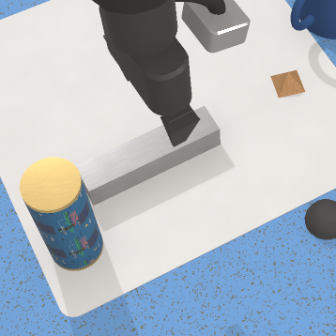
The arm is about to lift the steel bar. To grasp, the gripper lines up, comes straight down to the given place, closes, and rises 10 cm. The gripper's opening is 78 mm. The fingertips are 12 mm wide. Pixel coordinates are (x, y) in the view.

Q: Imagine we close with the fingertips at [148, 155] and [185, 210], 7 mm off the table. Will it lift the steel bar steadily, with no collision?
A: No
